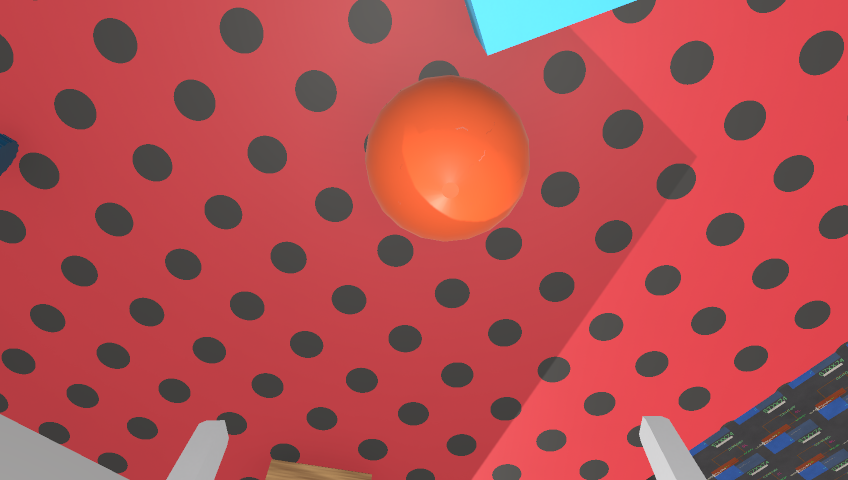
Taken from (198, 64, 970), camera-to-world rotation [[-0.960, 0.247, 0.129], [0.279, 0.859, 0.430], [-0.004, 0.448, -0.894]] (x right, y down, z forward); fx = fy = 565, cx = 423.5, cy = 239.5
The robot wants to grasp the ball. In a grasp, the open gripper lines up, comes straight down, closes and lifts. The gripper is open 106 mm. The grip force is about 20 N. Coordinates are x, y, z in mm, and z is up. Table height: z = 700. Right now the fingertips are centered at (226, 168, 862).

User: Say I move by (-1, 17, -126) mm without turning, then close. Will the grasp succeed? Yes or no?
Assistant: No
